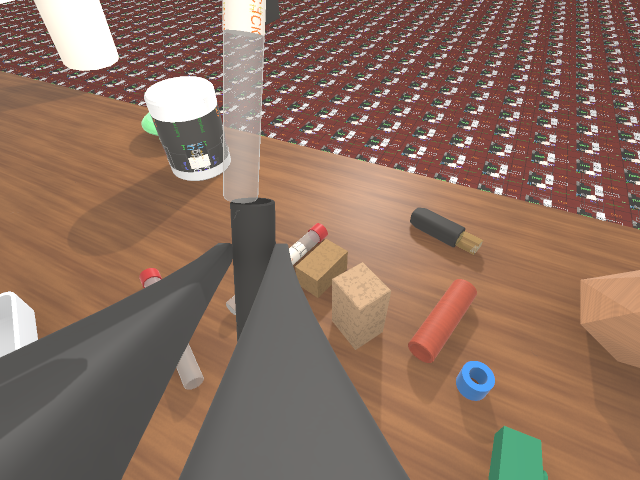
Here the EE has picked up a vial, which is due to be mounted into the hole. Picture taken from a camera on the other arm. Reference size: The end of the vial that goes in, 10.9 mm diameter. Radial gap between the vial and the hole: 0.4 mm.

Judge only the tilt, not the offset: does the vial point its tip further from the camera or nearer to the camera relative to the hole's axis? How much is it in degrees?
7 degrees further
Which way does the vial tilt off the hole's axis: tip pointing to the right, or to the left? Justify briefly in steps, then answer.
Tip at (240, 198)
50 mm back along its center line: (244, 15)
If it were straight, that would be at (232, 19)
The difference has a component of 11.7 px to the right
At about 3.81 px/mm, that's 11.7 / 3.81 = 3.1 mm
Its tail end leans asin(3.1 / 50) = 4° that way, so its tip points to the left
Final answer: left
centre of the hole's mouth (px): (252, 201)
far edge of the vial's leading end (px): (240, 194)
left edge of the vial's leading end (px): (224, 197)
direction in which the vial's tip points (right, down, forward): [-0.11, 0.91, 0.39]
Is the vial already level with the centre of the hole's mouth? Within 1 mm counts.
yes
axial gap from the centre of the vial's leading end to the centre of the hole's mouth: 0.8 mm
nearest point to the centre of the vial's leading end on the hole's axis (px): (252, 198)
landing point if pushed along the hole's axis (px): (240, 200)
